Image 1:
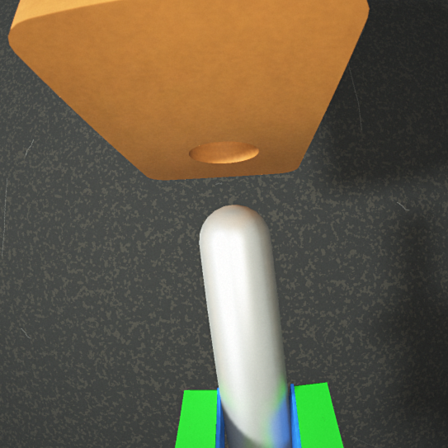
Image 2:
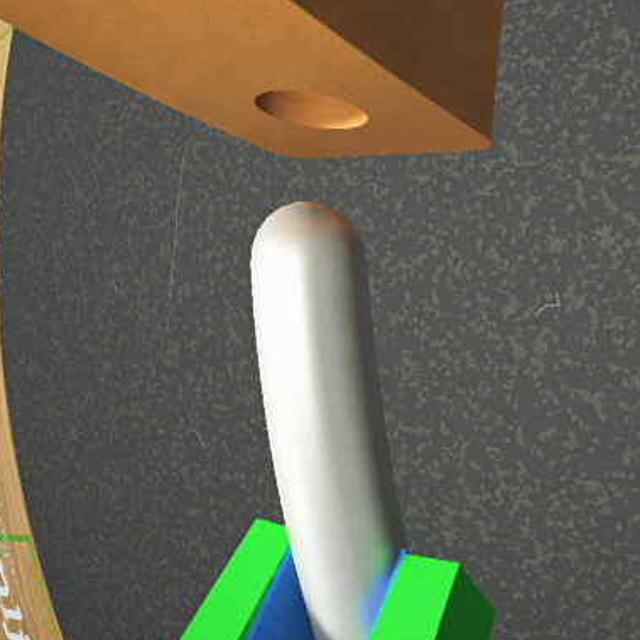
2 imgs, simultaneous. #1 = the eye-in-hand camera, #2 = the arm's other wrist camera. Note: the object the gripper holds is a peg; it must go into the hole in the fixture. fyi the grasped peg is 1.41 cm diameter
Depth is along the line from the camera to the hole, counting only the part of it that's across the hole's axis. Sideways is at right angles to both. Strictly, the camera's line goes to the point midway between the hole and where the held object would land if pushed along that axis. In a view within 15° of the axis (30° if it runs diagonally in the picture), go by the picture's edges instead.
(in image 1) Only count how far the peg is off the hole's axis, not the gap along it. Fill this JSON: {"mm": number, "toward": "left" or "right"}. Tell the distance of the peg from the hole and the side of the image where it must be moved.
{"mm": 0.9, "toward": "left"}

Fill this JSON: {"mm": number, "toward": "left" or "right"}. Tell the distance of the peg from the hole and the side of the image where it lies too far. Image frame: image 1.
{"mm": 0.9, "toward": "right"}

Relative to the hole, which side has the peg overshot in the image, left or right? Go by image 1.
Right

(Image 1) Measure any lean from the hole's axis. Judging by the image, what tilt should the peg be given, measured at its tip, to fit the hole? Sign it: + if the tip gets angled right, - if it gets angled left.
4.0°

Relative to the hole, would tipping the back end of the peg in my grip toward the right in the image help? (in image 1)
No

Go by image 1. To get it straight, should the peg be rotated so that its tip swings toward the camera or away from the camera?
Away from the camera

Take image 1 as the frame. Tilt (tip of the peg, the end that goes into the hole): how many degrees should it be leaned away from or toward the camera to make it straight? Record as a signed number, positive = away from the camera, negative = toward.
6.3°

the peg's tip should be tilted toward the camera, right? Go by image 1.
no
